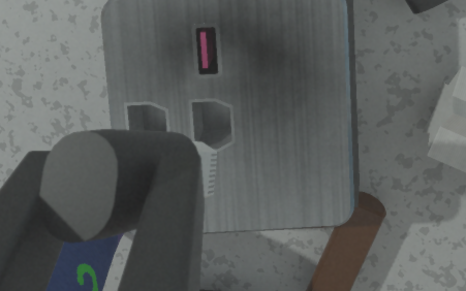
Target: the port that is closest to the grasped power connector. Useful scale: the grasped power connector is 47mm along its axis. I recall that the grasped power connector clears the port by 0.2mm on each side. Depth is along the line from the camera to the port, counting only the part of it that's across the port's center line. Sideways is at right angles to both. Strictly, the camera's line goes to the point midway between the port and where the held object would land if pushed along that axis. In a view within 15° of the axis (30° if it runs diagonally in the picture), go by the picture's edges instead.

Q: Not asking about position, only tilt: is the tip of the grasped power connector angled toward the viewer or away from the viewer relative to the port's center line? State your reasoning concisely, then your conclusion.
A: Tip at [195, 171]
30 mm back along its center line: [132, 179]
If it were straight, that would be at [166, 250]
The difference has a component of 46.9 px toward the viewer
At about 5.4 px/mm, that's 46.9 / 5.4 = 8.7 mm
Its tail end leans asin(8.7 / 30) = 17° that way, so its tip points away from the viewer
Answer: Away
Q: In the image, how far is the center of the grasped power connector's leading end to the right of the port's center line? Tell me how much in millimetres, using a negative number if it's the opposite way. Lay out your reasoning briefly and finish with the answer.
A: Tip at [195, 171], port at [212, 125]
Gap along the axis ≈ 27.1 mm
Pushed straight in, it lands at [212, 125]
Its miss has a component of 0.2 px to the left
Scale that way ≈ 3.78 px/mm
Offset = 0.2 / 3.78 = 0.1 mm
Answer: -0.1
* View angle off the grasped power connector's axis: 21°
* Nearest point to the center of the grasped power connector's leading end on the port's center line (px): [195, 171]
